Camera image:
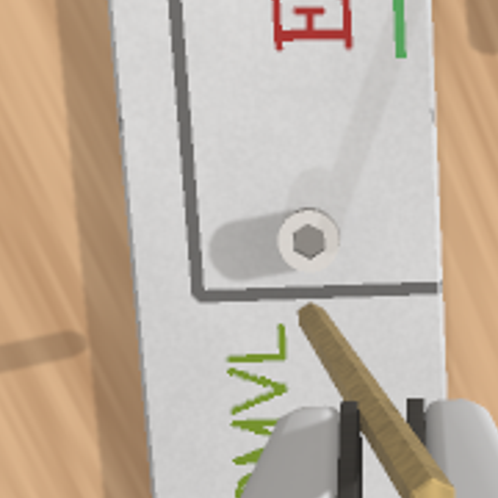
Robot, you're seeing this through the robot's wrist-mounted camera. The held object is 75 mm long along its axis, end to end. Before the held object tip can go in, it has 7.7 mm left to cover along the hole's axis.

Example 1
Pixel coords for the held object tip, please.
(310, 316)
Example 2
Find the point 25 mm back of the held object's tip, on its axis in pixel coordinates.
(338, 357)
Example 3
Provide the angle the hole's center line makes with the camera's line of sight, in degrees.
6
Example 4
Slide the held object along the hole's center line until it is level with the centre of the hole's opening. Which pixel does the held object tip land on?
(313, 306)
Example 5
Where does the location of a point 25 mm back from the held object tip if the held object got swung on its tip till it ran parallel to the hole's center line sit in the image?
(300, 354)
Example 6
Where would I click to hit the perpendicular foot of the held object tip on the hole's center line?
(305, 248)
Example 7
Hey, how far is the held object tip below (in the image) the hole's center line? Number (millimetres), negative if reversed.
7.1
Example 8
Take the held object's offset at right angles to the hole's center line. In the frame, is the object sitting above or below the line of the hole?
Below
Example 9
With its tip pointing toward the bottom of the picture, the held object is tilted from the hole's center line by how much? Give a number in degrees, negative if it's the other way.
-1
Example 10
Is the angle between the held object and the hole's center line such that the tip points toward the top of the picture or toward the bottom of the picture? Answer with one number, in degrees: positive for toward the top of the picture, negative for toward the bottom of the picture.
1
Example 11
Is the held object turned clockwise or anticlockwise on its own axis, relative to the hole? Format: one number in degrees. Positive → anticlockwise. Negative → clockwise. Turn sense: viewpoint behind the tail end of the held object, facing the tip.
1
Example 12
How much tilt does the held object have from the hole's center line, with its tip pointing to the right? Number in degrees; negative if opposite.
-8
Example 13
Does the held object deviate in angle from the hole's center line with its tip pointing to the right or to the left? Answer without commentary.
Left
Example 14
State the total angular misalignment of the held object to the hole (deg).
8
